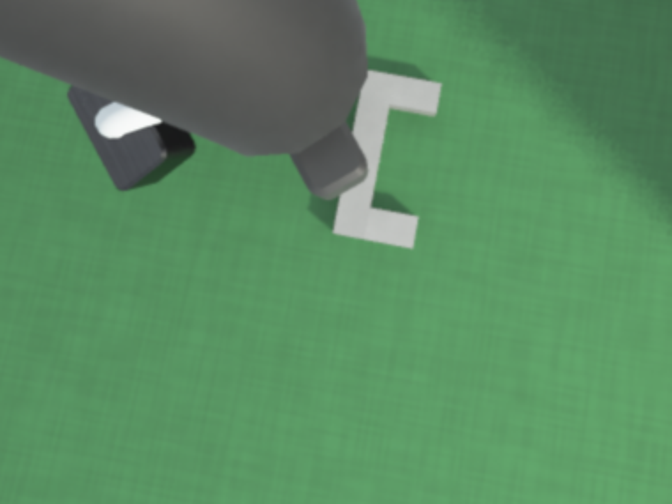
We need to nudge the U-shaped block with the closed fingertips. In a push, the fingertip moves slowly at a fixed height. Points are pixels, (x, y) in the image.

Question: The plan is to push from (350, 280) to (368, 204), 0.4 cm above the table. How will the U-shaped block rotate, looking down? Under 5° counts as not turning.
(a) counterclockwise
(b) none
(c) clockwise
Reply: b

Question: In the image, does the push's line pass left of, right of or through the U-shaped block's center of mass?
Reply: Through it

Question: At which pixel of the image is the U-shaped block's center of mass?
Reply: (378, 156)
